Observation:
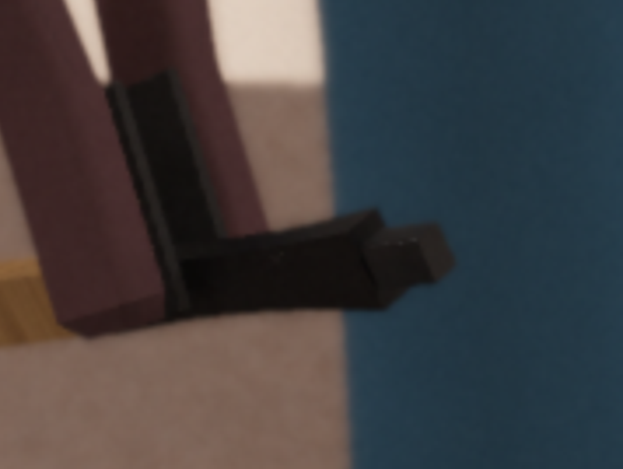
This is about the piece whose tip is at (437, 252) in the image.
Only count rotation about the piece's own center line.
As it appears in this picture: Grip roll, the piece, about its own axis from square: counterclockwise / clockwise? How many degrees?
18 degrees counterclockwise
